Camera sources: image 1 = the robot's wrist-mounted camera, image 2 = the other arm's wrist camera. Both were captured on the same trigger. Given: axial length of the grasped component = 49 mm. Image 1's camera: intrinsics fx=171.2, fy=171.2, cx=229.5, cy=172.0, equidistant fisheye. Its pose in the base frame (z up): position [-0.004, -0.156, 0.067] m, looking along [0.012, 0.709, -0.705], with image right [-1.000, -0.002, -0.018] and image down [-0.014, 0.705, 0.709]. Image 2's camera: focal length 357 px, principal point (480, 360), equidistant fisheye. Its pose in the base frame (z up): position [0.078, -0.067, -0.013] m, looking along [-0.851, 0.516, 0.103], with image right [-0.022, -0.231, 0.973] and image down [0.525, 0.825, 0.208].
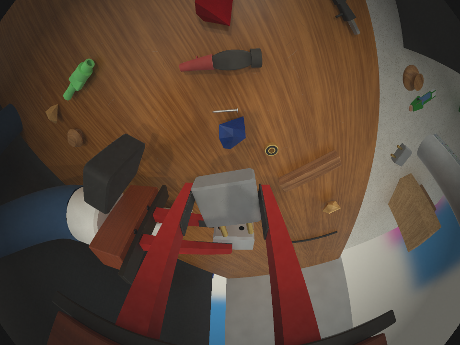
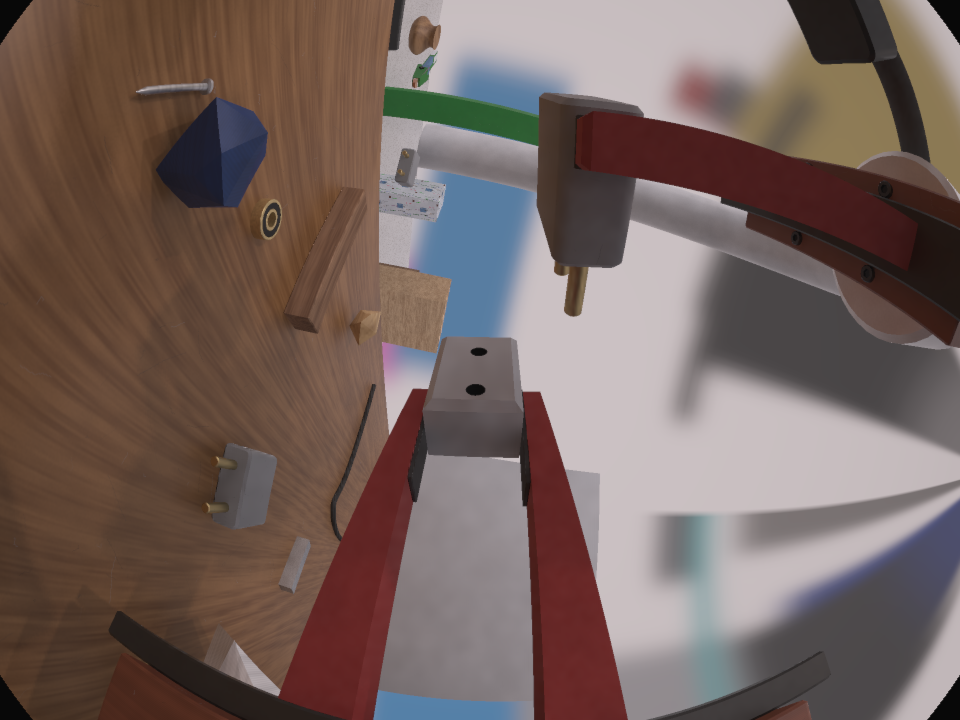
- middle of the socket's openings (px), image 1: (231, 227)
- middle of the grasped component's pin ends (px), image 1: (238, 233)
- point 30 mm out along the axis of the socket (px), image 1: (231, 204)
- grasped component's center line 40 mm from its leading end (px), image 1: (225, 191)
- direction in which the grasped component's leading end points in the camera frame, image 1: [0.21, 0.85, 0.48]
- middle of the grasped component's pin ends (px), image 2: (566, 291)
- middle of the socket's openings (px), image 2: (477, 369)
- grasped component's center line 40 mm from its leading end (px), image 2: (580, 137)
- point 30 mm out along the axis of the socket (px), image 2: (477, 262)
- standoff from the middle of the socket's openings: 21.4 mm
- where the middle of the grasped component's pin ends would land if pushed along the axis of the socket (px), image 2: (558, 360)
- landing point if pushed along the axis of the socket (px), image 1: (237, 249)

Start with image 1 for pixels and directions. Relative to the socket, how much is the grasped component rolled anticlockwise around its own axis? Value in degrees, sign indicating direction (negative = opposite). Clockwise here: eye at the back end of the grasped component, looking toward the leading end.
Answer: 0

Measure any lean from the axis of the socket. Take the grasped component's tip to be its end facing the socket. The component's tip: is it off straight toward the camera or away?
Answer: Toward, by 2°.

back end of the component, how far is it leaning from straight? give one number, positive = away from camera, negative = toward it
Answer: +2°

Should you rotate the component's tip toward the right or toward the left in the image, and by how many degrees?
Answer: Toward the left, 13°

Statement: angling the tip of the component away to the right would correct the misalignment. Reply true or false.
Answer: false

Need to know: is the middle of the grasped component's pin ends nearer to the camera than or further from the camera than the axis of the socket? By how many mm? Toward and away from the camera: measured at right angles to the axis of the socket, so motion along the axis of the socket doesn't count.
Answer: nearer, 23.2 mm

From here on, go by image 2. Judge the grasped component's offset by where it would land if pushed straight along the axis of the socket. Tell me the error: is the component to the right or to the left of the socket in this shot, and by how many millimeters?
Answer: To the right, 22.6 millimeters

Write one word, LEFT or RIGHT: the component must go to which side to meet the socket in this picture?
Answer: LEFT
